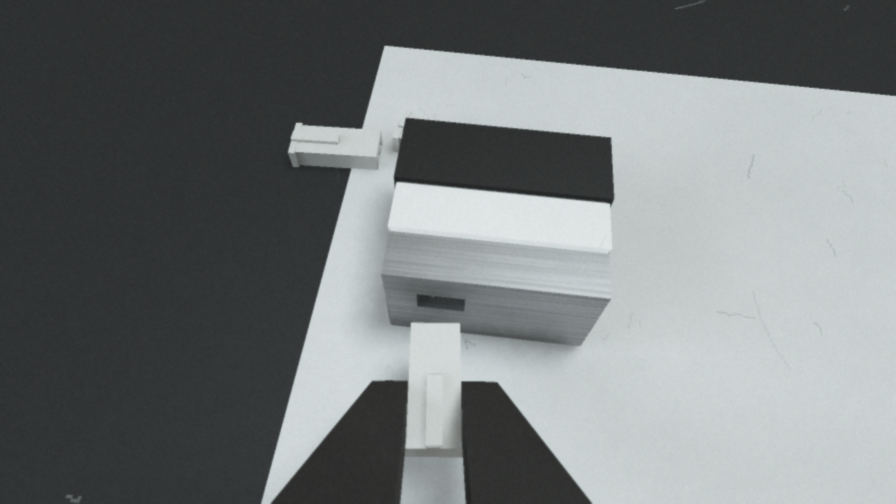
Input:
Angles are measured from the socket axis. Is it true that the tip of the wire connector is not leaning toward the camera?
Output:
Yes
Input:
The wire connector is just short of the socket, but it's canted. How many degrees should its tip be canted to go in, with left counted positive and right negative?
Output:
-6°
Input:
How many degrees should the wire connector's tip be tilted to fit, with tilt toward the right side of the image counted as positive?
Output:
6°
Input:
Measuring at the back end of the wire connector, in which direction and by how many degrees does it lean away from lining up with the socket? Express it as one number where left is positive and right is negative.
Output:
-6°
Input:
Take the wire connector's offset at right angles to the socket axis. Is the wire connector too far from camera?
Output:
No
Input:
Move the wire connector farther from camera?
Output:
Yes
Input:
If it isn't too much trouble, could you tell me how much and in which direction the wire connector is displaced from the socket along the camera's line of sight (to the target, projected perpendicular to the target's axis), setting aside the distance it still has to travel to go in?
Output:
2.2 mm toward the camera
